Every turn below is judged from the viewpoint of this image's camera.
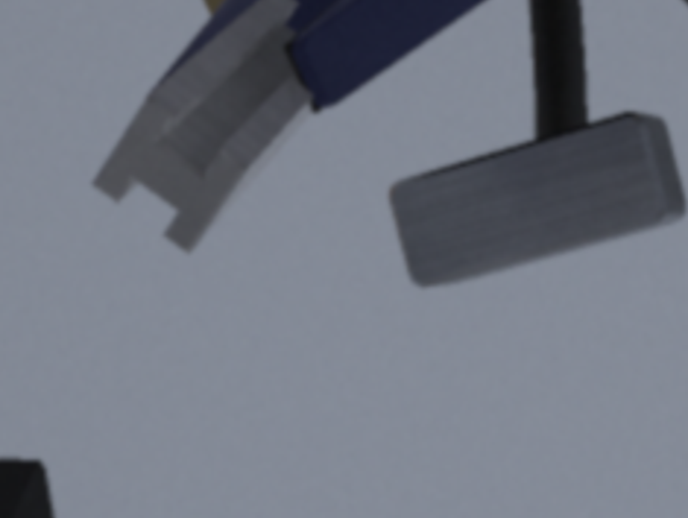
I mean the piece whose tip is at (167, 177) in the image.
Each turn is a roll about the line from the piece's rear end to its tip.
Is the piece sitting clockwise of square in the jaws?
no
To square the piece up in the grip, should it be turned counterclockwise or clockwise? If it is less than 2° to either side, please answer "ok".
clockwise
